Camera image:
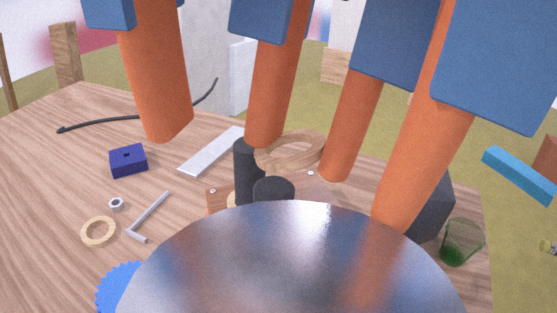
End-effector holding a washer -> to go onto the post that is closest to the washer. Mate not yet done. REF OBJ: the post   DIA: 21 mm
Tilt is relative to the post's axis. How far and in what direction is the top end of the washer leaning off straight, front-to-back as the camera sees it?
4° away from the camera
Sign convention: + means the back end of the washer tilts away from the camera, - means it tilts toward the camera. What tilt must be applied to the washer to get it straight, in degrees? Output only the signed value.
-4
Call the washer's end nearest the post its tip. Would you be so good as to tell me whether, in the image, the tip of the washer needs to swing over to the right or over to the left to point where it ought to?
It needs to swing 16° over to the left.
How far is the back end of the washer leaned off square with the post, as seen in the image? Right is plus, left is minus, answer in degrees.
-16°
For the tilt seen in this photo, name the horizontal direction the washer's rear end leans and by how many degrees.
Left, 16°
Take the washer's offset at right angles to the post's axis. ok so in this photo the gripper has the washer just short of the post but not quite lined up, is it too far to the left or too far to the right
too far to the right
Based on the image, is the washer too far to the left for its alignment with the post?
No
